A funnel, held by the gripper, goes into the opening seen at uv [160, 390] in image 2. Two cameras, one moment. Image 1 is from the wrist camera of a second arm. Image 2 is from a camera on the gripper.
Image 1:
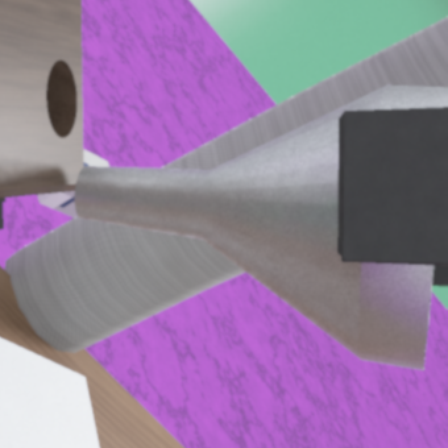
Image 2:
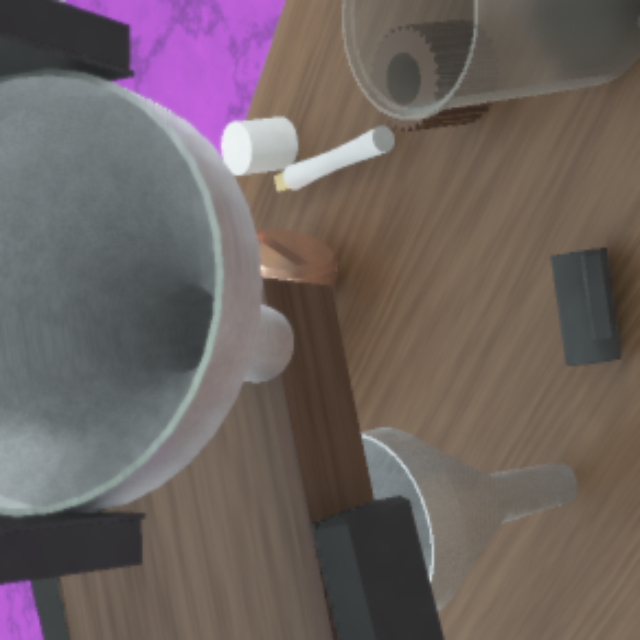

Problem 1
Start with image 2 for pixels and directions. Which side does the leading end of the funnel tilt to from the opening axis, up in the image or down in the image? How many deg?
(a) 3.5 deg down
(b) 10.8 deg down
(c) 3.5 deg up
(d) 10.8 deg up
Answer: a
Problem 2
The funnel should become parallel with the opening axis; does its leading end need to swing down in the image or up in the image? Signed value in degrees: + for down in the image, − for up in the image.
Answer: -3.5
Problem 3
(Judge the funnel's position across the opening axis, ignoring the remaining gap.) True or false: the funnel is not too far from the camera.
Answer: True
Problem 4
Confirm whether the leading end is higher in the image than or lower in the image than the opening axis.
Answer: higher
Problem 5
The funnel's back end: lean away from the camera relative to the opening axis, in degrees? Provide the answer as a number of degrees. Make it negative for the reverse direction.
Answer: -4.5
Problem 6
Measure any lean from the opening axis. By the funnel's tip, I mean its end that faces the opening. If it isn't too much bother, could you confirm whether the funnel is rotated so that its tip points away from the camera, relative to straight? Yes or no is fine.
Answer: Yes
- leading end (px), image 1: (83, 192)
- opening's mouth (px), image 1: (62, 99)
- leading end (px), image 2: (258, 344)
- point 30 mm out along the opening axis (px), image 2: (48, 388)
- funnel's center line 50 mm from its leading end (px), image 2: (89, 307)
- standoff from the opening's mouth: 3.6 mm
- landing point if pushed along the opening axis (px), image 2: (269, 344)
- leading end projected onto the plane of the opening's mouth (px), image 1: (68, 192)
